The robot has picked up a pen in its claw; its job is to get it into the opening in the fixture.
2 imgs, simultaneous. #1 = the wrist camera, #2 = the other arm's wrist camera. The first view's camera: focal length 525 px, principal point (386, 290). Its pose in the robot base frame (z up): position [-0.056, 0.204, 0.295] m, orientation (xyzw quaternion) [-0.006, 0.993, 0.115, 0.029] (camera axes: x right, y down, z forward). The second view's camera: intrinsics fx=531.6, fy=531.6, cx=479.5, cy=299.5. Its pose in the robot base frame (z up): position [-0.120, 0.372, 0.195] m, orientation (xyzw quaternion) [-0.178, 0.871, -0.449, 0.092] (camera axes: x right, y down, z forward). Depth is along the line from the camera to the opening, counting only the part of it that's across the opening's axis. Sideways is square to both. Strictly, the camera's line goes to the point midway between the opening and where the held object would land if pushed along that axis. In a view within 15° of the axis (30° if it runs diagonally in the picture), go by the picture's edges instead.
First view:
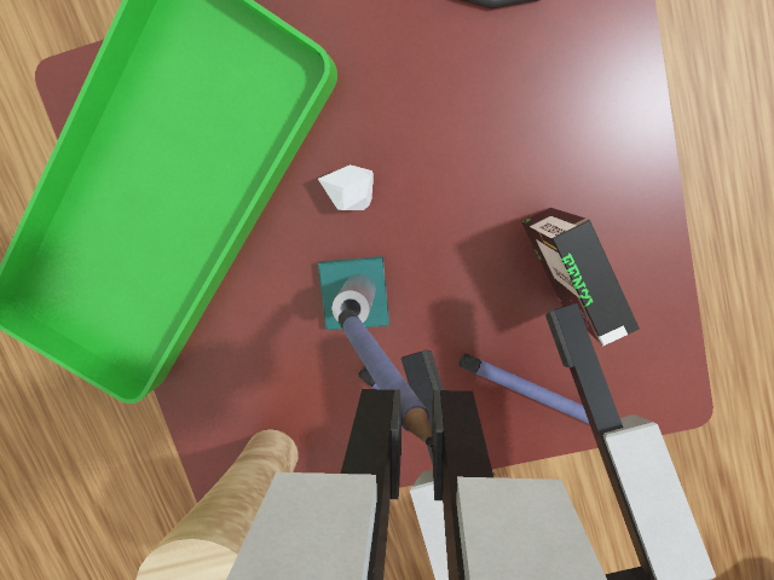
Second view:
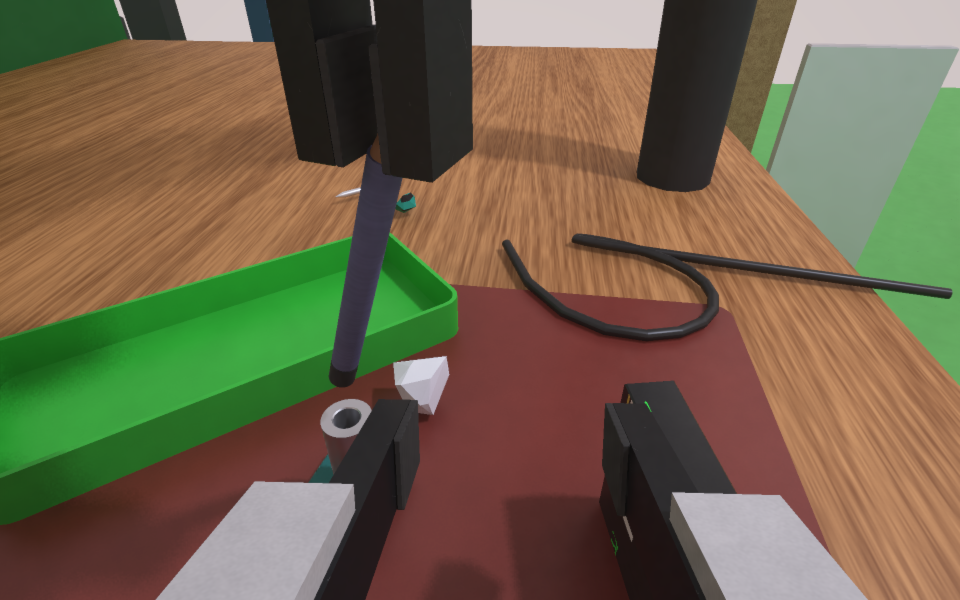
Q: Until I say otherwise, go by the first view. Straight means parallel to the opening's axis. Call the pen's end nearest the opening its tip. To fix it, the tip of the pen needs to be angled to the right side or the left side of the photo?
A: It needs to be angled to the right side.

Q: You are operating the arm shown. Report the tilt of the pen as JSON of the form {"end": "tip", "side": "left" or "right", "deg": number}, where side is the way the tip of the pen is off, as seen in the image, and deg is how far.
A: {"end": "tip", "side": "left", "deg": 20}

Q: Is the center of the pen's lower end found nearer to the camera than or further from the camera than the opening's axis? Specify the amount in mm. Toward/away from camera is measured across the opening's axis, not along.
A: 1.1 mm nearer

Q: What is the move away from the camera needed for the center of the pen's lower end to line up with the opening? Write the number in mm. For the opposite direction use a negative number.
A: 1.1

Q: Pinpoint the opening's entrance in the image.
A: (350, 308)

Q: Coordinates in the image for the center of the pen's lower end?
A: (347, 318)

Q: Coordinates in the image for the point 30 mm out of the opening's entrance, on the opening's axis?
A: (341, 327)

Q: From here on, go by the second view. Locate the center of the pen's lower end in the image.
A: (341, 378)

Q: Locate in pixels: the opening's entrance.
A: (346, 417)

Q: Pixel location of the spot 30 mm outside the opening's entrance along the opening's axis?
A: (333, 354)

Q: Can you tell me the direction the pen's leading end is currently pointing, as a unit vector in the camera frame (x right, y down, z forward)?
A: [-0.29, 0.65, 0.70]

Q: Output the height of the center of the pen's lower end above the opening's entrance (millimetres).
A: 18.9

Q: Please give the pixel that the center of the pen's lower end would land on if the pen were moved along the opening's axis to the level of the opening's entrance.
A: (349, 416)

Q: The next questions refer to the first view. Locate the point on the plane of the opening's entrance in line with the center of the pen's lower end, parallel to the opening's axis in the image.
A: (352, 307)
